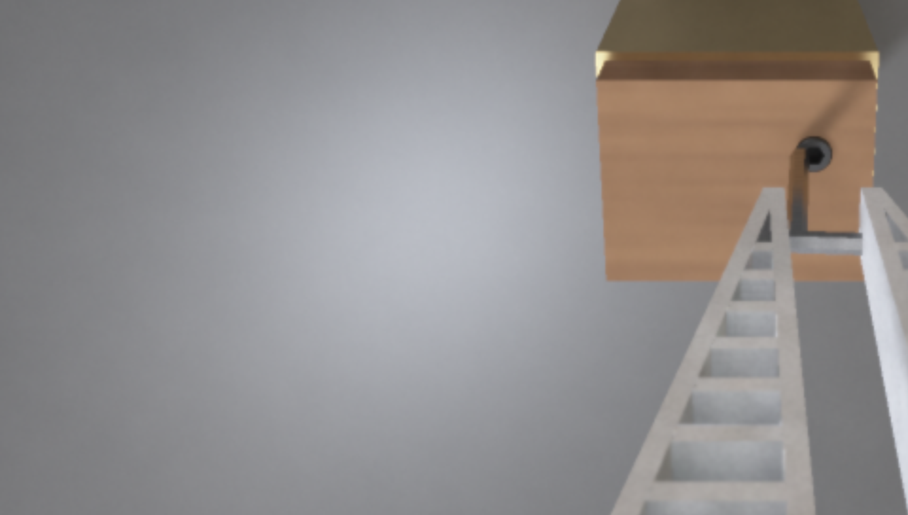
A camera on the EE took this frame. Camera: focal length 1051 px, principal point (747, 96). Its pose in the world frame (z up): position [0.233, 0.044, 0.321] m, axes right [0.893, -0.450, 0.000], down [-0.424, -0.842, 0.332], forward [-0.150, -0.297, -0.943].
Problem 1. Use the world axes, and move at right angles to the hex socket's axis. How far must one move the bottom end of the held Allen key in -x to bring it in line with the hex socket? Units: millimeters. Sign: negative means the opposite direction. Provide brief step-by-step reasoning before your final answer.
Move right ≈ 2.8 mm, along [0.95, -0.31, 0.00]
Move away from the camera ≈ 1.2 mm, along [-0.31, -0.95, 0.00]
x: 2.8 × 0.95 + 1.2 × -0.31 = 2.3 mm
So: -2.3

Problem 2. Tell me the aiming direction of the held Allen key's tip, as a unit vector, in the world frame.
[0.10, 0.04, -0.99]

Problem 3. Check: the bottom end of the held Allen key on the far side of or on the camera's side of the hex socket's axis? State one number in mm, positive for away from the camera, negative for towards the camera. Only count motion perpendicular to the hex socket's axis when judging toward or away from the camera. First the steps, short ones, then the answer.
Tip at (799, 155), hex socket at (814, 155)
Gap along the axis ≈ 1.4 mm
Pushed straight in, it lands at (799, 152)
Its miss has a component of 5.4 px towards the camera
Scale that way ≈ 4.55 px/mm
Offset = 5.4 / 4.55 = 1.2 mm
So: -1.2

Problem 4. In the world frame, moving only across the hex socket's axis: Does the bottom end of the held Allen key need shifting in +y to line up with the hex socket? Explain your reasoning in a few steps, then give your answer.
Move right ≈ 2.8 mm, along [0.95, -0.31, 0.00]
Move away from the camera ≈ 1.2 mm, along [-0.31, -0.95, 0.00]
y: 2.8 × -0.31 + 1.2 × -0.95 = -2.0 mm
So: no

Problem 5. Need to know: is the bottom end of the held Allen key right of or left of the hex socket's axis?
left

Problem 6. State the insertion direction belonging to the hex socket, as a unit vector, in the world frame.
[0.00, 0.00, -1.00]

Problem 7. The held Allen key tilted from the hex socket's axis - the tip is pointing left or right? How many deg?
4° right

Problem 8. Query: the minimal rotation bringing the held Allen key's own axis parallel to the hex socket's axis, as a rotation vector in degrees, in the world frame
[-2, 5, 0]

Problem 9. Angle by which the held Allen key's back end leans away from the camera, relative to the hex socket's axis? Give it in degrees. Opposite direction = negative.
4
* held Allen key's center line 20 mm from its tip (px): (797, 204)
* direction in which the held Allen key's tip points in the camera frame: [0.07, -0.41, 0.91]
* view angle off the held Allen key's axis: 27°
